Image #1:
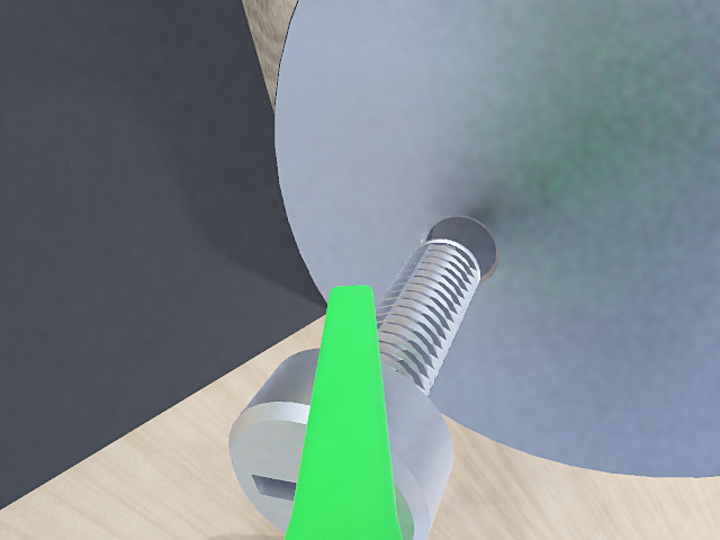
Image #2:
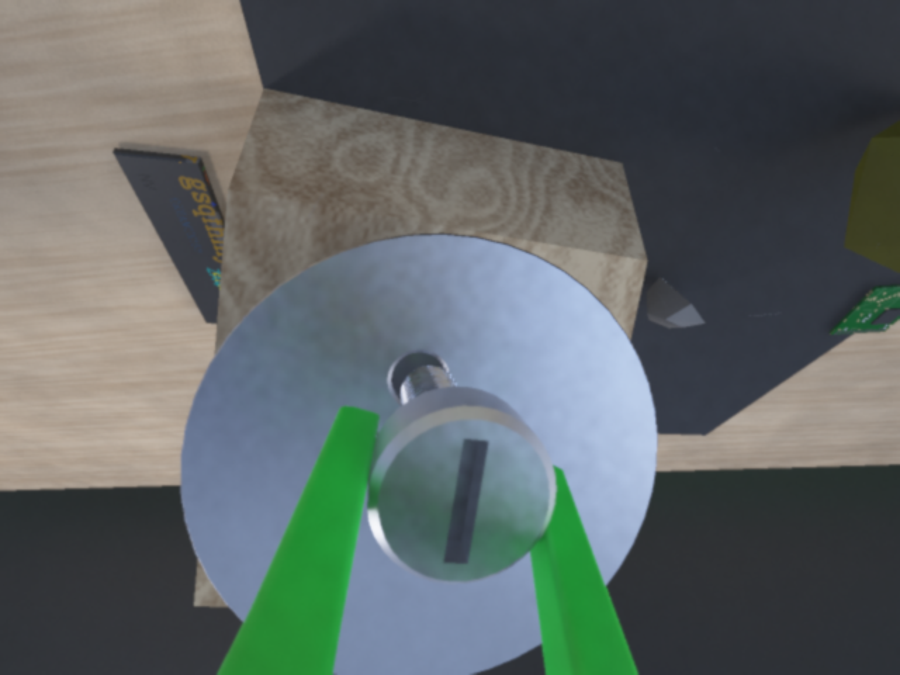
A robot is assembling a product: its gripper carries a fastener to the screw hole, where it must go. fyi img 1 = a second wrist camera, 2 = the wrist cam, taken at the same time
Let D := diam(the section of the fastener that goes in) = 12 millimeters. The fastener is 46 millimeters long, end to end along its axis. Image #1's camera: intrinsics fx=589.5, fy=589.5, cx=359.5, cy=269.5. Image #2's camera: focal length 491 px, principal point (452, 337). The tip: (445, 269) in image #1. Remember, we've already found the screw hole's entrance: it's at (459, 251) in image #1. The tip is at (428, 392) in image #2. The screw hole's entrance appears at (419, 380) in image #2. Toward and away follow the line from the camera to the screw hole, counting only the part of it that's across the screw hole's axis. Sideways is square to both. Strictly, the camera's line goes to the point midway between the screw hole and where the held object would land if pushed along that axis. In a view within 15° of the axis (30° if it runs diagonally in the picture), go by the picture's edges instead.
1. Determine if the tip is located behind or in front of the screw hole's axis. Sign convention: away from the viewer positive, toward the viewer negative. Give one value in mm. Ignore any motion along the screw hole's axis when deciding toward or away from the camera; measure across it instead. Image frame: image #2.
0.7
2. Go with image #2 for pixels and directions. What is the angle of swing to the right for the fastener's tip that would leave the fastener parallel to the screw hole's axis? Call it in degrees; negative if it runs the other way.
-1
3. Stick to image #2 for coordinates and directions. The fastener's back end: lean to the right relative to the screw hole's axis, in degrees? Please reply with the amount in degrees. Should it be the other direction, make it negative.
-1
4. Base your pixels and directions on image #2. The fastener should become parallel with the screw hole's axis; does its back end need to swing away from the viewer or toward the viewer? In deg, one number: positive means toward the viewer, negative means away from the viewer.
-1
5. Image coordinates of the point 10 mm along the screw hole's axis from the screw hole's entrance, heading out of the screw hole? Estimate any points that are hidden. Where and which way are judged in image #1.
(442, 280)
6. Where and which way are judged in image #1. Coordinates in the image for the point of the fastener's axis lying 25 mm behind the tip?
(391, 366)
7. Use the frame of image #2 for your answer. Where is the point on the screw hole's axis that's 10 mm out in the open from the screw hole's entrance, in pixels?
(424, 393)
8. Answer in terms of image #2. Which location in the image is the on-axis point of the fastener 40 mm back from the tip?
(458, 479)
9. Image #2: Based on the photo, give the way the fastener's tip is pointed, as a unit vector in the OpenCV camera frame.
[-0.14, -0.17, 0.97]
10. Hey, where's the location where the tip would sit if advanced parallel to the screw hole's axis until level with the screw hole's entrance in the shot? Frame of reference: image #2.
(424, 381)
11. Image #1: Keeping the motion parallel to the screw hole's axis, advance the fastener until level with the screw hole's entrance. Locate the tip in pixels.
(459, 245)
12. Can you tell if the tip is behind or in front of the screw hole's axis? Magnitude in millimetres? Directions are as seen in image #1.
In front, 1.1 mm
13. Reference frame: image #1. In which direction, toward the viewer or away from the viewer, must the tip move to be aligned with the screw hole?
Away
